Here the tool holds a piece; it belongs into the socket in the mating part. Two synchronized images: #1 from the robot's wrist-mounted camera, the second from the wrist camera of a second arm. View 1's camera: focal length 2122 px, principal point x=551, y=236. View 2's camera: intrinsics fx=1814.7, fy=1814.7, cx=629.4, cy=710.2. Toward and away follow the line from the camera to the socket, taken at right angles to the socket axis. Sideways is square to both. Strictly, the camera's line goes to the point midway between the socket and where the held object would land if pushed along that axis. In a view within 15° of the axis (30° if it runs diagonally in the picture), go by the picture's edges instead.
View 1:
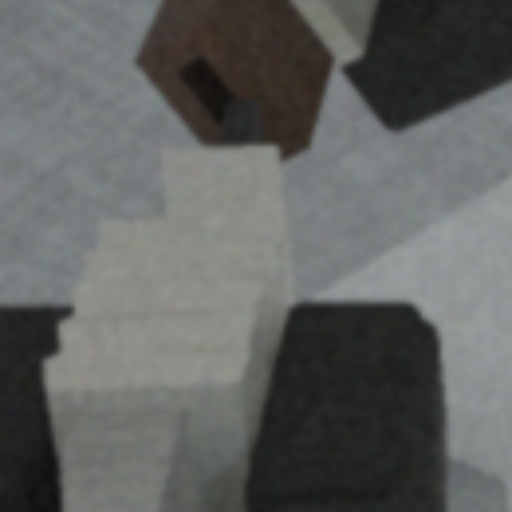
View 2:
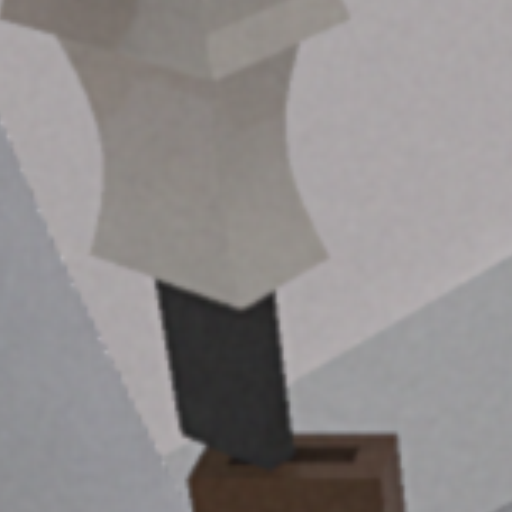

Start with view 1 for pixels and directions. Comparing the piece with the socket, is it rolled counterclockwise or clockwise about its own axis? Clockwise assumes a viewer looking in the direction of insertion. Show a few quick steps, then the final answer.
Across its tip, its midline runs from x=235, y=147 to x=264, y=146
Matched to the socket, that would run from x=238, y=154 to x=261, y=140
So it's rolled about 30° clockwise
So: clockwise
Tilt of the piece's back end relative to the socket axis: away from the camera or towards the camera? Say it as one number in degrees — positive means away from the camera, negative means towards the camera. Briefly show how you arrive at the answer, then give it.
If it were straight, the piece would be seen about 32° from end-on
It's seen about 25° from end-on
Its back end leans 32 - 25 = 7° towards the camera, so its tip points away from the camera
So: -7
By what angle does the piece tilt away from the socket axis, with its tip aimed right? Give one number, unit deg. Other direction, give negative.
-2
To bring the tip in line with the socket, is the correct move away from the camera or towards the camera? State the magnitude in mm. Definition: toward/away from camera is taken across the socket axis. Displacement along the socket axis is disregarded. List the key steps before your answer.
View 1: tip at x=249, y=147, socket at x=222, y=105
View 2: tip at x=237, y=446, socket at x=294, y=455
Let g be the gap along the axis, d the offset away from view 1's camera, and s the offset to the right in view 1
s ≈ 3.0 mm
In view 1 it looks 2.3 mm out along the axis: 0.52 g + 0.85 d - 0.01 s = 2.3
In view 2 it looks 1.0 mm out along the axis: 0.91 g + 0.39 d - 0.16 s = 1.0
Solving: g = 0.6 mm, d = 2.4 mm
So: 2.4 mm towards
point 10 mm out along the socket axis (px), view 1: x=197, y=172
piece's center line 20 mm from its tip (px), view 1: x=219, y=268
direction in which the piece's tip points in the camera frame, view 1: [-0.02, -0.45, 0.89]
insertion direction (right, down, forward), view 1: [0.05, -0.54, 0.84]
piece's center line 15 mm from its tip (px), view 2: x=207, y=239
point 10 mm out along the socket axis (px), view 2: x=274, y=314
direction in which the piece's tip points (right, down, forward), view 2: [-0.02, 0.76, 0.64]
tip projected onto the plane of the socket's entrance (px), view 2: x=238, y=454
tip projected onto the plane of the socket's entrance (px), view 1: x=251, y=143
